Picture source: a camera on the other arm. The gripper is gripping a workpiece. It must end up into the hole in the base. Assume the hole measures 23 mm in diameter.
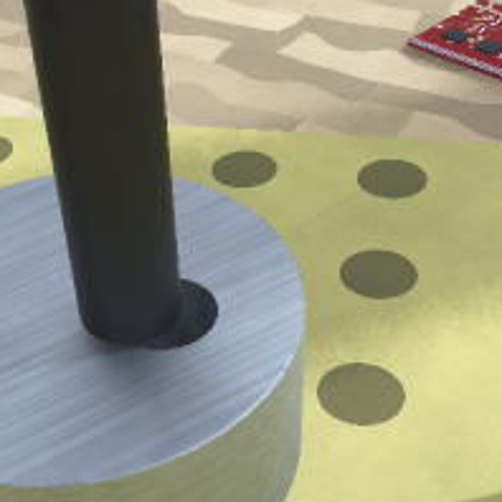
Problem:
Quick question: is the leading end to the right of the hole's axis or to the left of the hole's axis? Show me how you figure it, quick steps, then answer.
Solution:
Leading end at (131, 313), hole at (164, 312)
Gap along the axis ≈ 0.1 mm
Pushed straight in, it lands at (131, 313)
Its miss has a component of 33.0 px left
Scale that way ≈ 4.66 px/mm
Offset = 33.0 / 4.66 = 7.1 mm
Final answer: left

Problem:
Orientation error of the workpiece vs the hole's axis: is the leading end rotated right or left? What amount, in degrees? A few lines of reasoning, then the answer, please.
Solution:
Leading end at (131, 313)
50 mm back along its center line: (104, 108)
If it were straight, that would be at (104, 108)
The difference has a component of 0.0 px left
At about 5.55 px/mm, that's 0.0 / 5.55 = 0.0 mm
Its rear end leans asin(0.0 / 50) = 0° that way
Final answer: 0°
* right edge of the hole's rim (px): (217, 306)
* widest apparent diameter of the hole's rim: 107 px
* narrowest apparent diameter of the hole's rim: 72 px
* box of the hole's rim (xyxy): [111, 277, 218, 350]
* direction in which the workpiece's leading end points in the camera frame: [0.12, 0.72, 0.68]
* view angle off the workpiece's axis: 48°
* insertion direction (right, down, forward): [0.12, 0.72, 0.68]
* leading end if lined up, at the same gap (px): (164, 311)
